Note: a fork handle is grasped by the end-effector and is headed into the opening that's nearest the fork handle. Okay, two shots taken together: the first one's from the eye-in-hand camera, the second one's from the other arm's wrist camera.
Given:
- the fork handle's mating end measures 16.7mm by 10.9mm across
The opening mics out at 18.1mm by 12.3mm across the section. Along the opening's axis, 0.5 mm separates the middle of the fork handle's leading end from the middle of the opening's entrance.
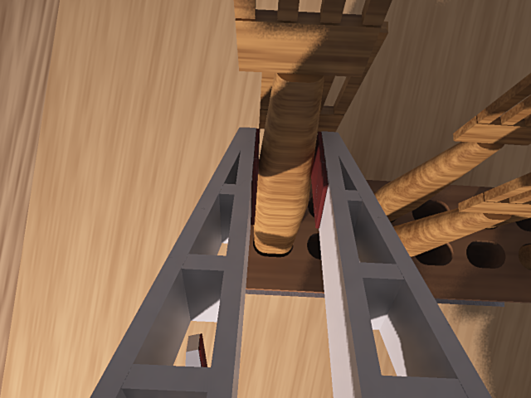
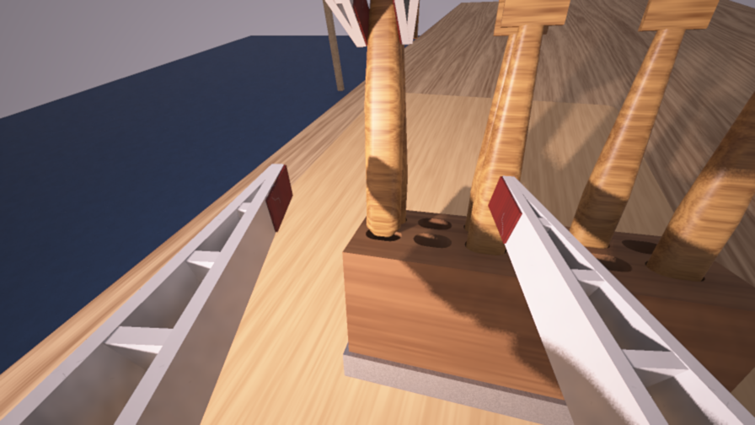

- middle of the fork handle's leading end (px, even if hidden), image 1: (273, 242)
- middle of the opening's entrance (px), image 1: (273, 243)
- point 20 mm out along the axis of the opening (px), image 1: (276, 236)
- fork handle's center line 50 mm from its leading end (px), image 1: (278, 208)
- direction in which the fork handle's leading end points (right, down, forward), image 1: [-0.02, 0.33, 0.94]
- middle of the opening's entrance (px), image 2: (383, 234)
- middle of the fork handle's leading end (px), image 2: (383, 233)
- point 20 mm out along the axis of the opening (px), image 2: (383, 196)
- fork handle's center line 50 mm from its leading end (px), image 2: (384, 127)
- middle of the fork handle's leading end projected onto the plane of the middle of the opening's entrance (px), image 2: (383, 234)
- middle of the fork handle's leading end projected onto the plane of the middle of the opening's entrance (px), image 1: (273, 243)

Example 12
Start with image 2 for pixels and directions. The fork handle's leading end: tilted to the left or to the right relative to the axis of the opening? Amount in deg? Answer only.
right, 0.4°

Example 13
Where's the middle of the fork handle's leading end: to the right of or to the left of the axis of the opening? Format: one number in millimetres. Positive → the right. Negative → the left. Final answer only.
0.0

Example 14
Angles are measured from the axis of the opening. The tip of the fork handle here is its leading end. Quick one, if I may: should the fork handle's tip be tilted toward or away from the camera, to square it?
Away

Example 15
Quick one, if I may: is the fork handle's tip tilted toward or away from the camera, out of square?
Toward

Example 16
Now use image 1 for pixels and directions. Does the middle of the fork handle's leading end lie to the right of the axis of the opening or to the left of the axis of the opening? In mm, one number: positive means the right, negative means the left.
0.0
